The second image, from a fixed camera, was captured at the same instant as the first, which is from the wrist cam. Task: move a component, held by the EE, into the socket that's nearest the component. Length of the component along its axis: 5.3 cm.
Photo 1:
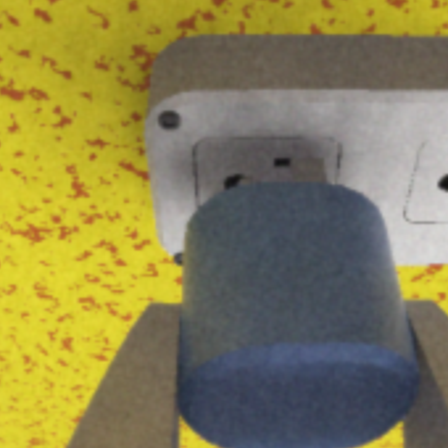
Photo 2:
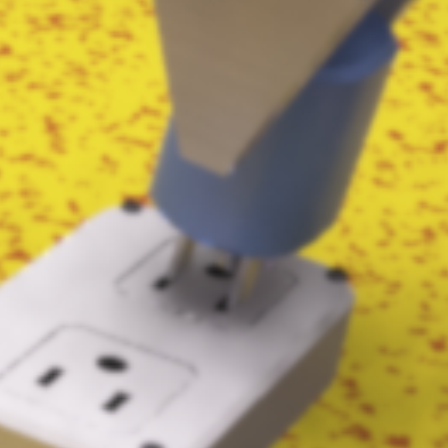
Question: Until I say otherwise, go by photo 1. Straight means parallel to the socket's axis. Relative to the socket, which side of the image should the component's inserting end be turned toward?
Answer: Right

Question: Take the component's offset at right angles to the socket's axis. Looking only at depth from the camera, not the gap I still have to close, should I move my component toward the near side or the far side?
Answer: Toward the far side.

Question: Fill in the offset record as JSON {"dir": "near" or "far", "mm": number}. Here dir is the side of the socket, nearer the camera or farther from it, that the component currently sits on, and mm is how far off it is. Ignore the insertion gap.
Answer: {"dir": "near", "mm": 3}

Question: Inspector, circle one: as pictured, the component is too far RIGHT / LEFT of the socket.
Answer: Right

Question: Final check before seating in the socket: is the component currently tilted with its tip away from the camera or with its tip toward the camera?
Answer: It is tilted with its tip 6° away from the camera.

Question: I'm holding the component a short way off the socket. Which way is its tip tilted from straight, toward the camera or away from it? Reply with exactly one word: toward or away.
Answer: away
